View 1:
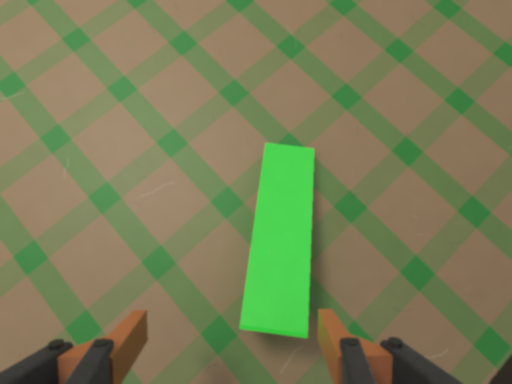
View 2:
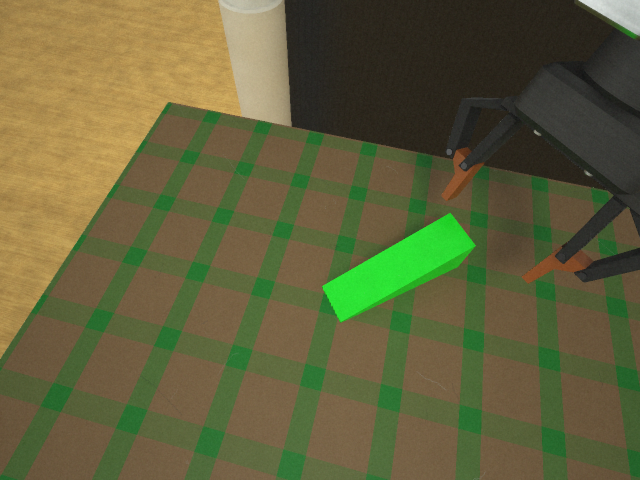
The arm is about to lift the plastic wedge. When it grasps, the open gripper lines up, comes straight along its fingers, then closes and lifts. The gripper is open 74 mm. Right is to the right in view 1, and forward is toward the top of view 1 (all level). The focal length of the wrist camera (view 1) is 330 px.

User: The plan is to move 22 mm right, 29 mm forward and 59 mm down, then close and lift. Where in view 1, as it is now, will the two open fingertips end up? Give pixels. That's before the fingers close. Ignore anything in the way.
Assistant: (215, 262) and (333, 262)

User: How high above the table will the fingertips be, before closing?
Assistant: 8 mm

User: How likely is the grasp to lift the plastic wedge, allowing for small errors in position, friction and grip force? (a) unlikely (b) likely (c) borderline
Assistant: b

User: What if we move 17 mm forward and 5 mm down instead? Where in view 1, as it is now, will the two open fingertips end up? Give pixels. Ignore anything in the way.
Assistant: (154, 284) and (313, 283)

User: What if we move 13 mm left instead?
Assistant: (117, 325) and (288, 324)
